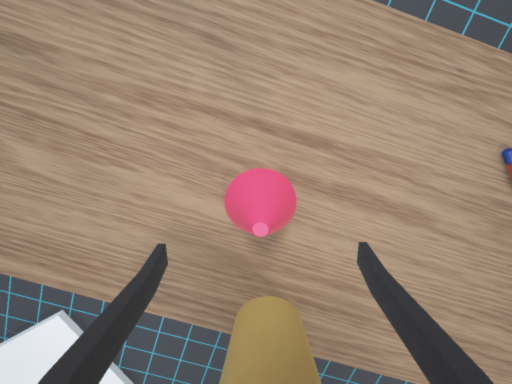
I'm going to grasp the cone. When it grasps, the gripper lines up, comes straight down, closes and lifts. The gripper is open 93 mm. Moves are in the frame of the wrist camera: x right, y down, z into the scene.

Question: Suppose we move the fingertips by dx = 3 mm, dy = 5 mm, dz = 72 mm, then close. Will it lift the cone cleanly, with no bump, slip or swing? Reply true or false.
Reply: false

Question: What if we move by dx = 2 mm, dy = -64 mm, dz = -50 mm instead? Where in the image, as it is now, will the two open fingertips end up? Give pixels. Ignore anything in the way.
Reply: (138, 96) and (402, 93)

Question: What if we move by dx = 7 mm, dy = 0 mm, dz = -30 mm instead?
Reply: (167, 266) and (396, 265)

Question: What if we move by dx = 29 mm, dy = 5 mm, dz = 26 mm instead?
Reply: (230, 254) and (397, 253)

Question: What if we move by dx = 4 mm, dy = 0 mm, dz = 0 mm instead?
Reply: (175, 254) and (365, 252)

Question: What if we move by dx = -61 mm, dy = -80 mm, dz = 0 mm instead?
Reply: (42, 91) and (232, 88)

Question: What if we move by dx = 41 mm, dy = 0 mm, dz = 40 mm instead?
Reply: (251, 242) and (407, 241)
